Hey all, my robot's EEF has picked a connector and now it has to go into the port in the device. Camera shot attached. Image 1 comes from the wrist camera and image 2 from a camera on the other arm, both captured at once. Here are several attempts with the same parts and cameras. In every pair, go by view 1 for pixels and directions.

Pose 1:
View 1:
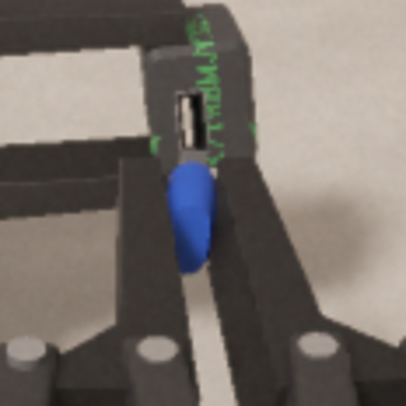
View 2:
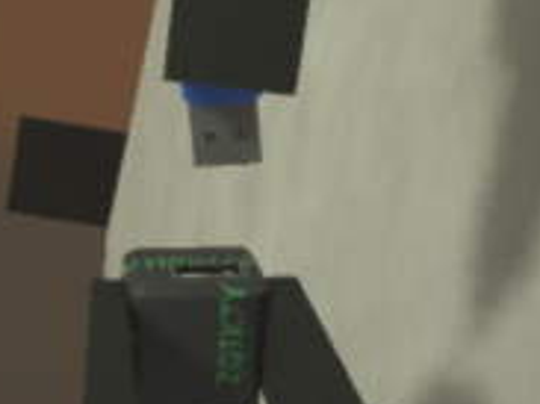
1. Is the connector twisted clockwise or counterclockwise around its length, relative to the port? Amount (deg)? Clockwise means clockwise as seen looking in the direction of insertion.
12.7 degrees clockwise

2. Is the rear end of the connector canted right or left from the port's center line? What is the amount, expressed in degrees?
4.3 degrees left

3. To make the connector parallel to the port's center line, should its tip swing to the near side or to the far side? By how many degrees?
8.8 degrees to the near side

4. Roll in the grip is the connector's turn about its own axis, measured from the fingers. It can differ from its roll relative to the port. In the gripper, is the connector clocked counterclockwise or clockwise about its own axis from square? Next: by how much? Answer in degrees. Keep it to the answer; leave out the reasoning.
5.3 degrees clockwise

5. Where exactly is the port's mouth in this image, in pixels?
(192, 123)

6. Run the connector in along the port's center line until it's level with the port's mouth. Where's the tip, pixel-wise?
(179, 136)

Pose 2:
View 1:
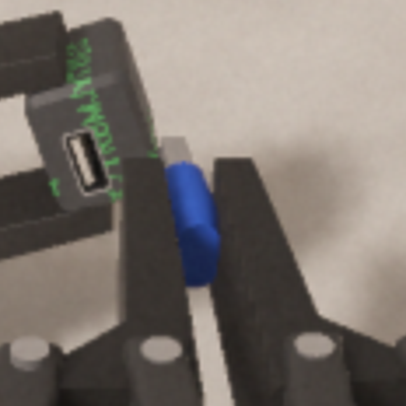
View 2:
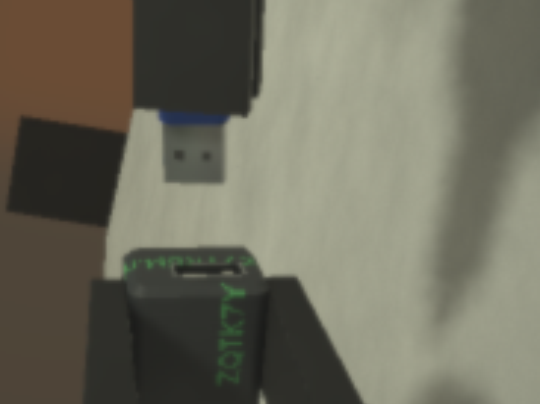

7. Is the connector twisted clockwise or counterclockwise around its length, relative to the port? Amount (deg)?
19.2 degrees clockwise

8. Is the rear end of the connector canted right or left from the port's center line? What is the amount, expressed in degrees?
2.4 degrees right

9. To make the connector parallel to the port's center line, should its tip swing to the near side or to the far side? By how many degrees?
3.2 degrees to the near side

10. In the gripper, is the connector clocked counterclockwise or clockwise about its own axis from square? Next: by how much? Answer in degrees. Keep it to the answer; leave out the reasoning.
0.1 degrees counterclockwise

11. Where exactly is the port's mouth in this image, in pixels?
(87, 162)

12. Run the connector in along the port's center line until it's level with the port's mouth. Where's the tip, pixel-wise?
(164, 136)

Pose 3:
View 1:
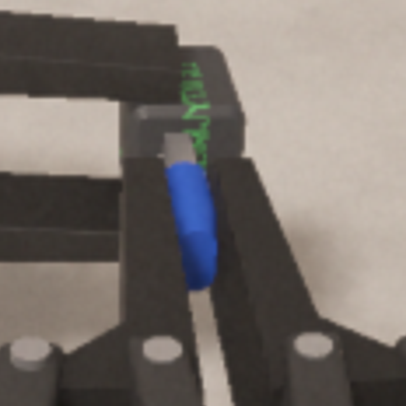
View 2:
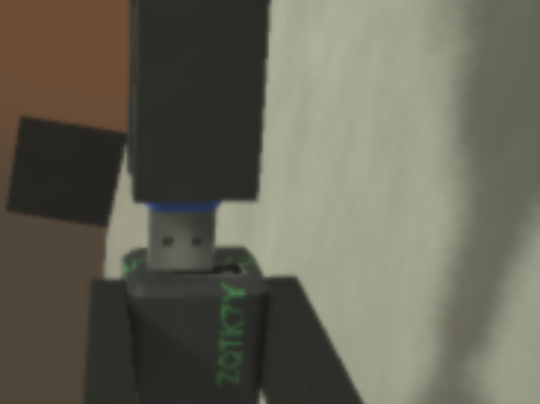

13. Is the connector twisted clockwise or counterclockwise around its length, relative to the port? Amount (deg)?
1.0 degrees clockwise

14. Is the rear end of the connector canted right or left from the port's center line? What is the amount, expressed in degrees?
0.1 degrees left

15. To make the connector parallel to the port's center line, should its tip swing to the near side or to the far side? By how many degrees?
0.4 degrees to the far side

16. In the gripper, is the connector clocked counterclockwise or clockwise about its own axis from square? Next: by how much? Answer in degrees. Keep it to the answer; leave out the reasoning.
0.1 degrees counterclockwise

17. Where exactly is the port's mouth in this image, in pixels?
(173, 187)

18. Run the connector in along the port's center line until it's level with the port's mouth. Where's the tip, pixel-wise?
(174, 160)

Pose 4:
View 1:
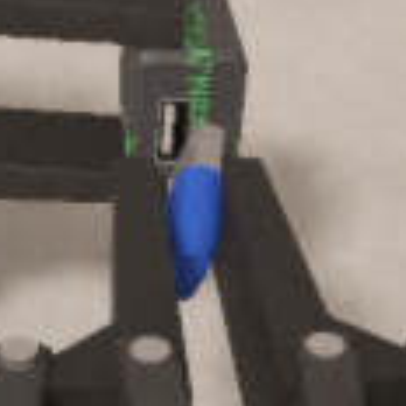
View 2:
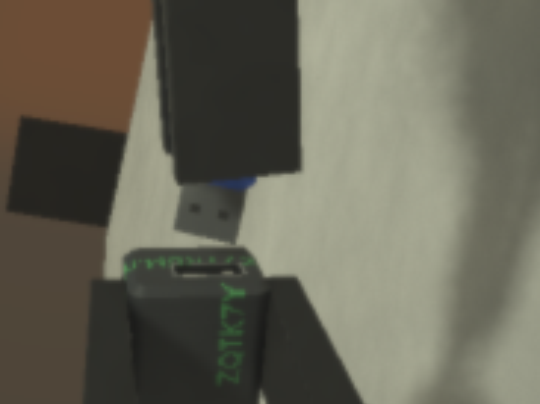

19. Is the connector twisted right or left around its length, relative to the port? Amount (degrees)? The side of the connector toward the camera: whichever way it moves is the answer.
18.0 degrees right

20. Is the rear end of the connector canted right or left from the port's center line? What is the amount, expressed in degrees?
11.0 degrees left

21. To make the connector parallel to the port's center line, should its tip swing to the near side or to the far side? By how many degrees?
4.3 degrees to the far side

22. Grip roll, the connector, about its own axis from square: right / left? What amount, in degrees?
17.5 degrees right

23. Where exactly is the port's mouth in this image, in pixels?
(173, 131)

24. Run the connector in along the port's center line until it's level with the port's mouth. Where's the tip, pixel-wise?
(194, 130)
